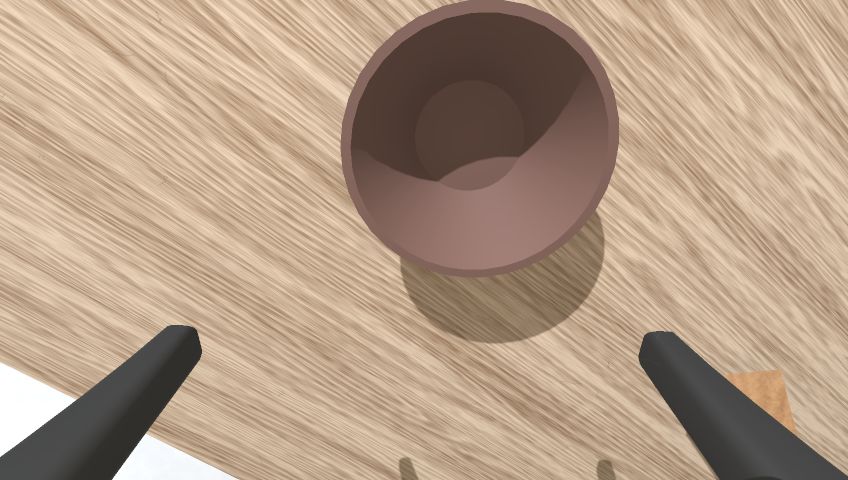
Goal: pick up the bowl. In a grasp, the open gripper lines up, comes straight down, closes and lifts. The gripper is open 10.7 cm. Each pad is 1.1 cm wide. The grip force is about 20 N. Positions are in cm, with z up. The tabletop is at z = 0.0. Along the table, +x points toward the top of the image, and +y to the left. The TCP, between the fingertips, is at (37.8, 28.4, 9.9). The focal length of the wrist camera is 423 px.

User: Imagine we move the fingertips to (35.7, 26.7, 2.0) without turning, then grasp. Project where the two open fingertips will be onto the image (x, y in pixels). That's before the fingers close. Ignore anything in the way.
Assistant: (339, 266) and (586, 269)

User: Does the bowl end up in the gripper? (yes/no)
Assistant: no

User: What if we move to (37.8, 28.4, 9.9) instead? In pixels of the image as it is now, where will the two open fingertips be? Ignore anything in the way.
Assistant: (200, 341) and (640, 347)

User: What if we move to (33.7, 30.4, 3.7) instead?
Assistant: (247, 327) and (504, 330)
